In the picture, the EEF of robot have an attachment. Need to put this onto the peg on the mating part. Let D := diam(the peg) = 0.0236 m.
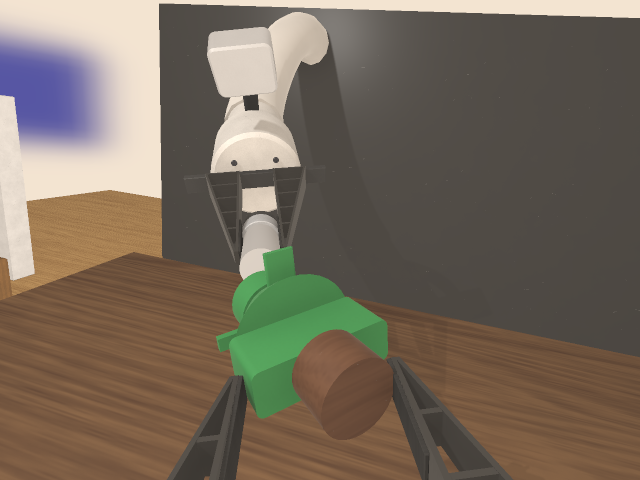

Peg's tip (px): (261, 268)
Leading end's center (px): (262, 299)
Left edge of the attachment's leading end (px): (232, 305)
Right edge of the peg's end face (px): (282, 268)
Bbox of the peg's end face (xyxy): [239, 248, 282, 287]
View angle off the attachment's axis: 32°
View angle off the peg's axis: 22°
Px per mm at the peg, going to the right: 1.8
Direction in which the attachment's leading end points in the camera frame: [-0.50, -0.24, 0.83]
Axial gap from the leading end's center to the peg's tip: 33.1 mm
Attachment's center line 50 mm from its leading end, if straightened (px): (262, 367)
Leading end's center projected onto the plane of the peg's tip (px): (262, 272)
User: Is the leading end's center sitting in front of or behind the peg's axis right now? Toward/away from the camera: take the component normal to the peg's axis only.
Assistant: Behind
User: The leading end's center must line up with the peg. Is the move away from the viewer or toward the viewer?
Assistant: Toward
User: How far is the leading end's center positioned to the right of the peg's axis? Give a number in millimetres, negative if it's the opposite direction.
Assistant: 0.7
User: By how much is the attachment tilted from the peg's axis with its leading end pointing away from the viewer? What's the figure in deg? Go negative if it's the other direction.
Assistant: 3
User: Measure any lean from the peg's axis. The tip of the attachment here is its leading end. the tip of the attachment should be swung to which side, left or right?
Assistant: right
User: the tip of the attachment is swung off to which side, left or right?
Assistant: left
